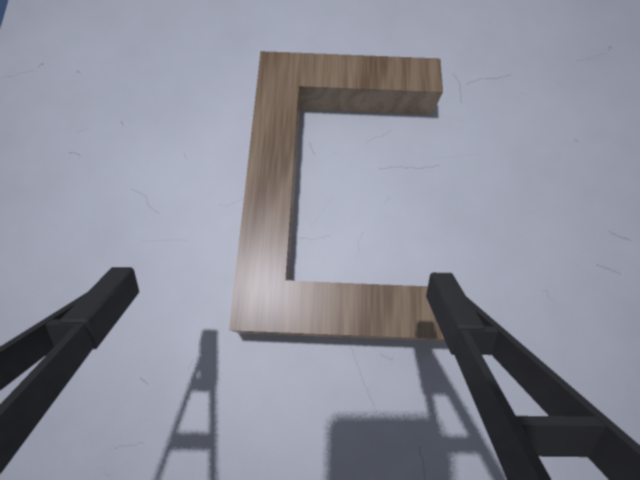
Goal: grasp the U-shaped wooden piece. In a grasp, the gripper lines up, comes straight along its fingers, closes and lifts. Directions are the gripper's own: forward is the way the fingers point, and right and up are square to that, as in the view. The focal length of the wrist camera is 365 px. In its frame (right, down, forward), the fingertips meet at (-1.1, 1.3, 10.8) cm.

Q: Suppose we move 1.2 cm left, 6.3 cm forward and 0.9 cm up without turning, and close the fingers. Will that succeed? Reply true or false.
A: false

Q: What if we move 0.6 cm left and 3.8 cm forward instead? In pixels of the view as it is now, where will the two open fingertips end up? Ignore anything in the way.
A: (165, 225) and (386, 229)

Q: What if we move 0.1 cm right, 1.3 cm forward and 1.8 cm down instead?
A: (166, 303) and (411, 307)

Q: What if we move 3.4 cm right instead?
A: (254, 281) and (542, 286)

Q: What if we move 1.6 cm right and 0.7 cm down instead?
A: (195, 300) and (476, 305)

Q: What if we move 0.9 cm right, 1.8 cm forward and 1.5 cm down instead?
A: (194, 288) and (434, 292)

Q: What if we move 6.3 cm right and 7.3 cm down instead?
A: (340, 440) and (560, 443)

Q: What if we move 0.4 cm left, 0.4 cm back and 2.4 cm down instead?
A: (136, 350) and (406, 354)
